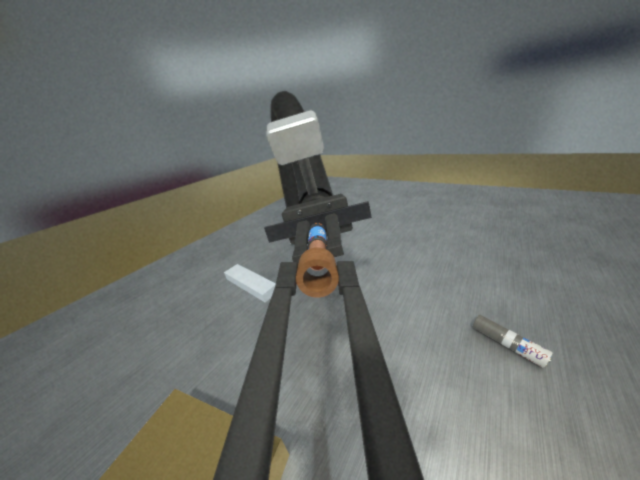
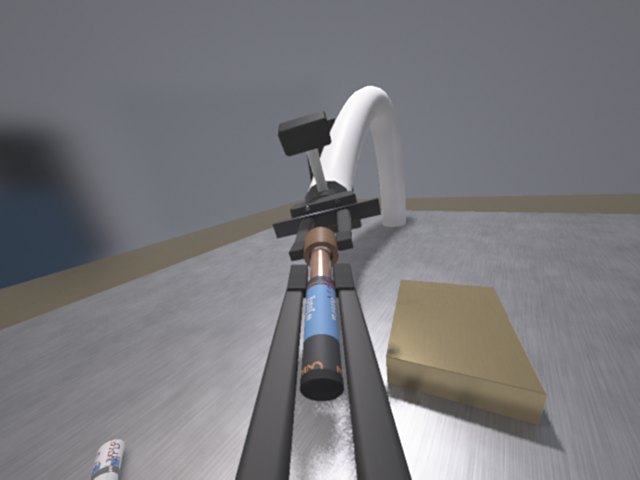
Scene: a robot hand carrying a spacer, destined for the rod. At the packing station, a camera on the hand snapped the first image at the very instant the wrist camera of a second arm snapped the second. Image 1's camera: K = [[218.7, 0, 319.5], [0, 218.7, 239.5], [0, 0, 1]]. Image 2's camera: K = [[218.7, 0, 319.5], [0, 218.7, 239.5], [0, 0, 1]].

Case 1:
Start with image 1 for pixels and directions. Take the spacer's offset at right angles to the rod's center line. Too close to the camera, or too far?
Too far.

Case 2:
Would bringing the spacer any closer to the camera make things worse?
No

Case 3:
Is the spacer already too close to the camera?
No
